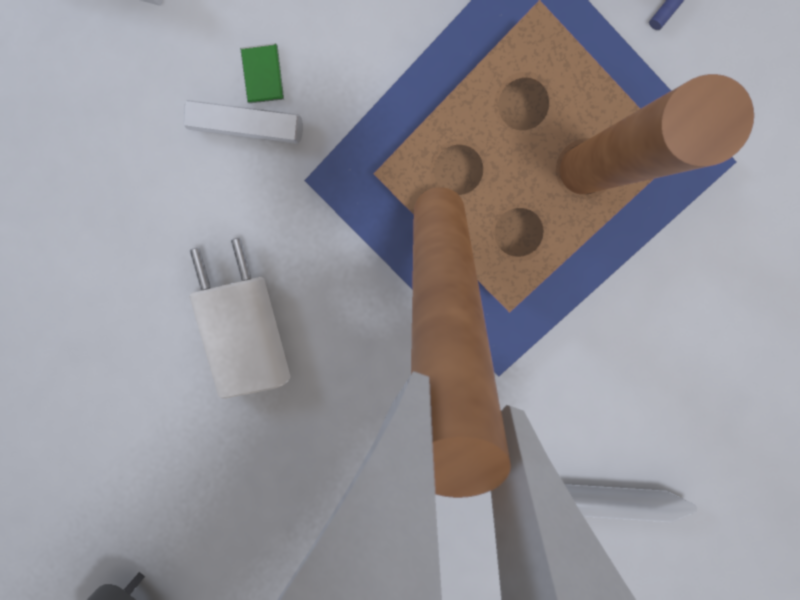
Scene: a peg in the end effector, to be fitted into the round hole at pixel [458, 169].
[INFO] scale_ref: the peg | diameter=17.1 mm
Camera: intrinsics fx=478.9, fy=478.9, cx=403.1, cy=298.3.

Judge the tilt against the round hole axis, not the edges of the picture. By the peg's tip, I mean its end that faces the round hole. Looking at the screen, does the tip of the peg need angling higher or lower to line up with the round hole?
Lower

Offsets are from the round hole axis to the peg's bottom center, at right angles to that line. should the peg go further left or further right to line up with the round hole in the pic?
further right

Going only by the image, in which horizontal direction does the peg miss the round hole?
Leftward

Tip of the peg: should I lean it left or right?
Right.

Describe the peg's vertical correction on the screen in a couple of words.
Move it up

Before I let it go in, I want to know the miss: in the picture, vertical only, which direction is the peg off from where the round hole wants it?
Down
